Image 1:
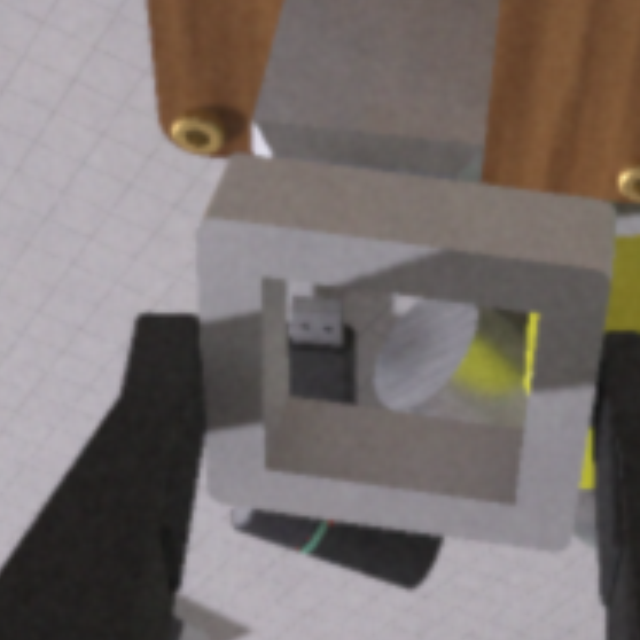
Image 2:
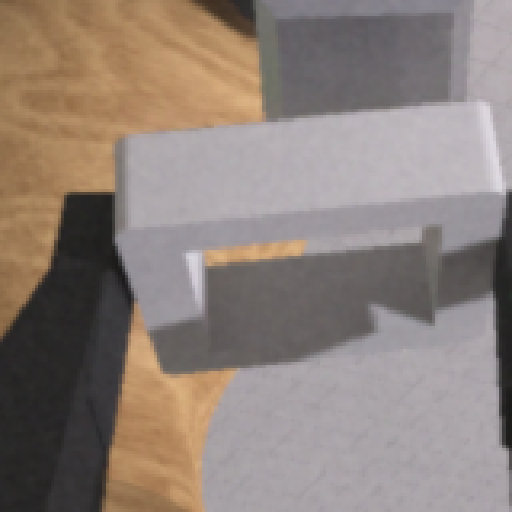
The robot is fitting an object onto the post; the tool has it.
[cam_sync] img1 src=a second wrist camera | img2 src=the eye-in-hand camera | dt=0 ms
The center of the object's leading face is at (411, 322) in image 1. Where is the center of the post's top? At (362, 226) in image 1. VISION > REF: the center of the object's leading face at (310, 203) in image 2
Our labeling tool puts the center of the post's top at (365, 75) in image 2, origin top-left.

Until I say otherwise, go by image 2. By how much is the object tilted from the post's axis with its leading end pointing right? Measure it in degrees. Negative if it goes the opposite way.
-3

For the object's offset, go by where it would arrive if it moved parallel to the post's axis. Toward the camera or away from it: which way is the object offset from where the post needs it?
Away

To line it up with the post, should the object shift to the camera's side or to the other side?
the camera's side

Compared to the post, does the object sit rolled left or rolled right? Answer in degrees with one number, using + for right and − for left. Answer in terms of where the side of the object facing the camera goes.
-1

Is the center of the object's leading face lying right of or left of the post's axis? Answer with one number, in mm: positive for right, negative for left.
-5.7

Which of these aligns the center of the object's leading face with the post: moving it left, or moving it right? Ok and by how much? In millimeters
right, 5.7 mm

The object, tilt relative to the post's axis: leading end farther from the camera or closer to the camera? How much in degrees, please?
closer, 10 degrees
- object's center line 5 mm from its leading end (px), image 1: (401, 364)
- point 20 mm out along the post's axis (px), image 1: (330, 409)
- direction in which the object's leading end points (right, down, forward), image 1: [0.12, -0.56, 0.82]
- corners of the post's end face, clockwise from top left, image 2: (276, 18), (454, 12), (447, 127), (283, 134)
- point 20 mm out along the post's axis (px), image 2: (377, 248)
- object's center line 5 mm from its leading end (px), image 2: (315, 253)
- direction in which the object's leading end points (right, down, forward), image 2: [-0.12, -0.81, 0.57]
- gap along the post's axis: 12.6 mm
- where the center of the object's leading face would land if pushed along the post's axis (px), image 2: (307, 98)
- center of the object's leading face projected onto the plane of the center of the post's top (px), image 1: (426, 211)
